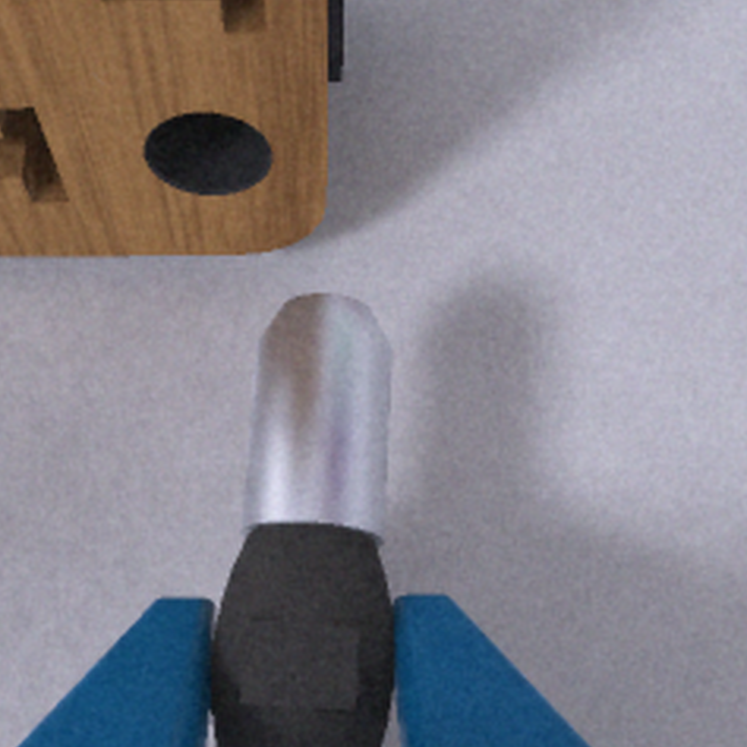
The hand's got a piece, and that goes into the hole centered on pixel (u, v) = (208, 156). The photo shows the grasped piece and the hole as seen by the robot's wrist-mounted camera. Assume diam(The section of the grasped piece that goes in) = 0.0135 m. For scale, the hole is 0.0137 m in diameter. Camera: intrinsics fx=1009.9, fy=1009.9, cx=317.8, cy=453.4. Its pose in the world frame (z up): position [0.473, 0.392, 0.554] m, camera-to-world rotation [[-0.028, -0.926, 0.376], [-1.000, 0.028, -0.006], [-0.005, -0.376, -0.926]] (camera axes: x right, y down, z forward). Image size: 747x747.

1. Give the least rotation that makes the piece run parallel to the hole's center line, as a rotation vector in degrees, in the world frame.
[0, 5, 4]

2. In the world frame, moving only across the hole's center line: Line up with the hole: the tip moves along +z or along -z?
-z

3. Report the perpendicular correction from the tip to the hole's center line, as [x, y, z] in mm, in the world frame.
[0.2, 13.1, -4.3]

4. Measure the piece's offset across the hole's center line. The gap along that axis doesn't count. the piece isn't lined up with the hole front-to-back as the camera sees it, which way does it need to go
back, away from the camera

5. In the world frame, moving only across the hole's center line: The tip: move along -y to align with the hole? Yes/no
no

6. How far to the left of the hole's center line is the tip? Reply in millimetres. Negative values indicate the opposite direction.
-12.8

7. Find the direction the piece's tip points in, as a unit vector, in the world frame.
[0.99, -0.09, 0.08]

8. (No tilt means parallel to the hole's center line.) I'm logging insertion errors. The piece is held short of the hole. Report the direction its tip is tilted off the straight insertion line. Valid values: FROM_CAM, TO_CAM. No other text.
TO_CAM

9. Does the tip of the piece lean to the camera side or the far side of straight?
It leans to the camera side, by 5°.
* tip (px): (327, 314)
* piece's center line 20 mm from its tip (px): (314, 507)
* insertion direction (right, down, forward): [-0.01, -0.93, 0.38]
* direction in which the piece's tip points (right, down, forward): [0.07, -0.95, 0.30]
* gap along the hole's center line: 23.1 mm
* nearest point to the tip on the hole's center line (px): (201, 336)
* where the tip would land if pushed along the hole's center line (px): (324, 129)
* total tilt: 7°
